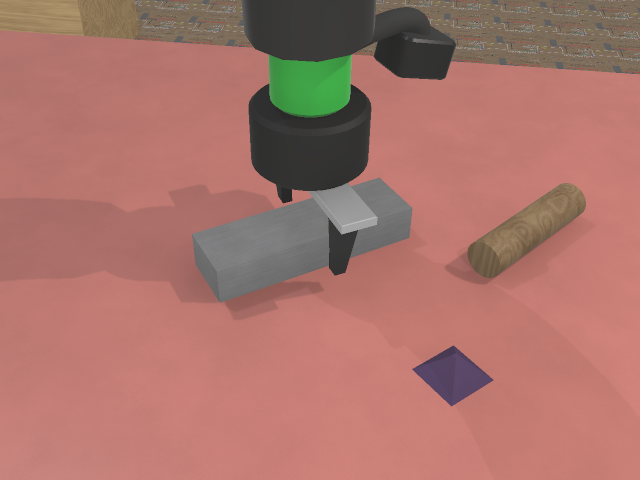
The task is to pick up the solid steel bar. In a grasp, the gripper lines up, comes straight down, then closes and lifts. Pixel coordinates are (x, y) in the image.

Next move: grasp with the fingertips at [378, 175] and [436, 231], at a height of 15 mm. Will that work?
No
